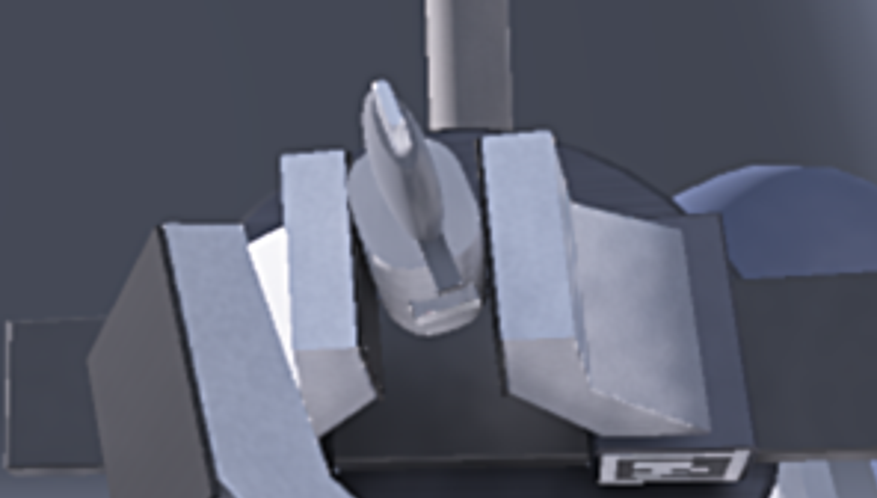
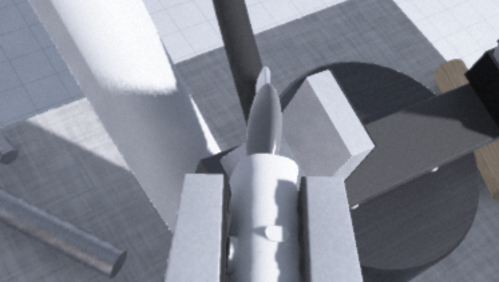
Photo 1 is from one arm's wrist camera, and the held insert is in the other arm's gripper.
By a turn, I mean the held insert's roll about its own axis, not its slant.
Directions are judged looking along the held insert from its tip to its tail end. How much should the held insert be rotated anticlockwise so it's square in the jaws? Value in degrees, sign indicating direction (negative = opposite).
-15
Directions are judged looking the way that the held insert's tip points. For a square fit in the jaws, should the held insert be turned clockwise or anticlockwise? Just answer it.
anticlockwise
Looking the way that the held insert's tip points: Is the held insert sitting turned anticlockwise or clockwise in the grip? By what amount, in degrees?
15° clockwise
